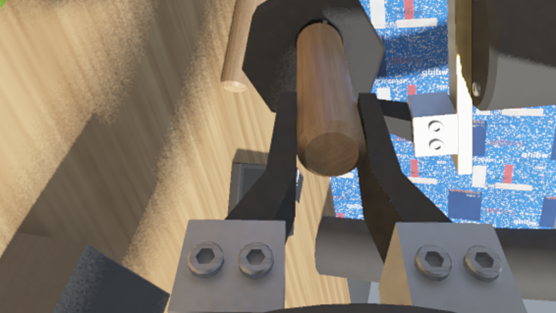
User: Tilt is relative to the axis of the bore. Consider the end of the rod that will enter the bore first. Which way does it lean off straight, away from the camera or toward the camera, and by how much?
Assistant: Toward the camera, 6°

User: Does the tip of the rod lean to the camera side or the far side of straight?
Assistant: It leans to the camera side, by 6°.

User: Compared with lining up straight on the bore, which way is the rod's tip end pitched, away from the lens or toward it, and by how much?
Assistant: Toward the lens, 6°
